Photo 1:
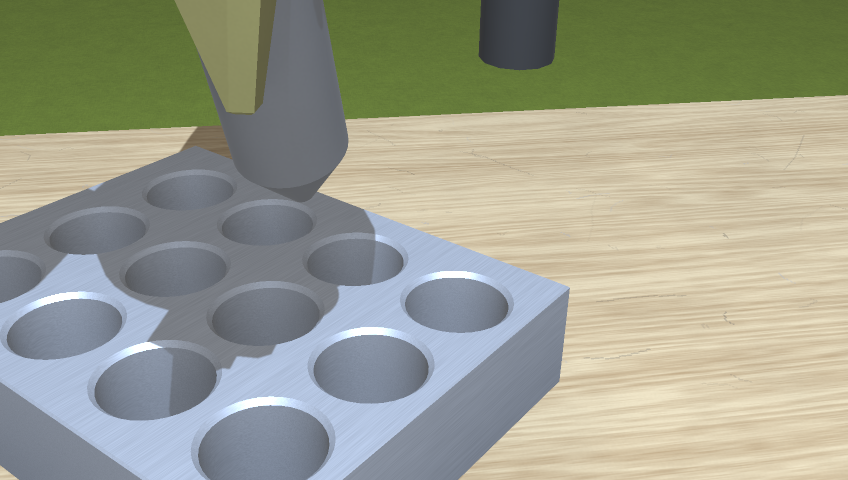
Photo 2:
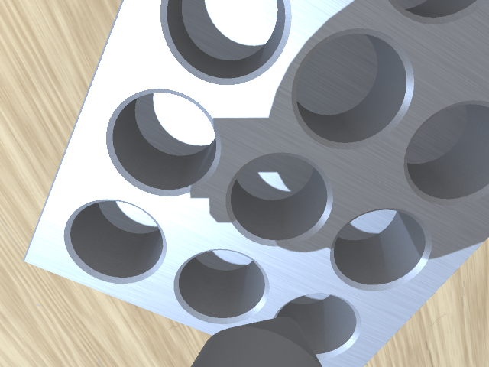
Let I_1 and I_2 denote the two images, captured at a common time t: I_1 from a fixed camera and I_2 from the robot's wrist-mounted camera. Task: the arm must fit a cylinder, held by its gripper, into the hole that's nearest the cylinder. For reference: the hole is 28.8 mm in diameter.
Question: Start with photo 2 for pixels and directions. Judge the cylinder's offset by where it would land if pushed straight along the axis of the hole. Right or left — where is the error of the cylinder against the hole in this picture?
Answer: Left
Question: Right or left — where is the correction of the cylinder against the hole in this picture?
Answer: Right
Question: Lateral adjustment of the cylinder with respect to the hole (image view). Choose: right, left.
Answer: Right
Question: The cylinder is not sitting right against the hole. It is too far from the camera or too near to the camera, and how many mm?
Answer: Too far from the camera, by 12 mm.
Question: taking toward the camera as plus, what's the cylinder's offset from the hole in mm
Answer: -12 mm
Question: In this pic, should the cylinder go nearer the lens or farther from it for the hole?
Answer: Nearer
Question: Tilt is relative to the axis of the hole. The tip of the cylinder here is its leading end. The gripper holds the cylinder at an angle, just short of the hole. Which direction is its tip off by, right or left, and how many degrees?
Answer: Right, 20.5 degrees
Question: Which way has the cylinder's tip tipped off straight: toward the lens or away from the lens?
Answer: Away from the lens, by 5.7°.
